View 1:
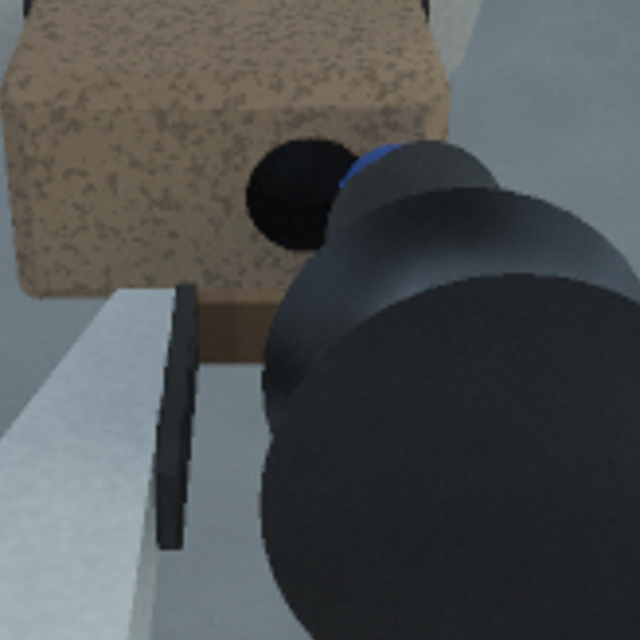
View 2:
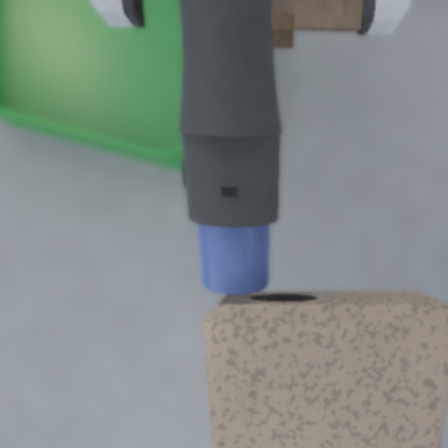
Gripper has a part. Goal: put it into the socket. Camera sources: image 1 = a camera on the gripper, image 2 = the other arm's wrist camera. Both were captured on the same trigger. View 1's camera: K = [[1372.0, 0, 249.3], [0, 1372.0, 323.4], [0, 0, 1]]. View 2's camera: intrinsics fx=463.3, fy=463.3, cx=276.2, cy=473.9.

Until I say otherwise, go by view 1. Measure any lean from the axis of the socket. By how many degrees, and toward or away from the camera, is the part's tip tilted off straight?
12 degrees, away from the camera.
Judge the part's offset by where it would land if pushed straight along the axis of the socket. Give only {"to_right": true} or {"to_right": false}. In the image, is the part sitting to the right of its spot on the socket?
{"to_right": true}
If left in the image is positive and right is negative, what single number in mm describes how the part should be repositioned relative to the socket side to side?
+7 mm
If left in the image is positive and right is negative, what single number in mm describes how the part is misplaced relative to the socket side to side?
-7 mm
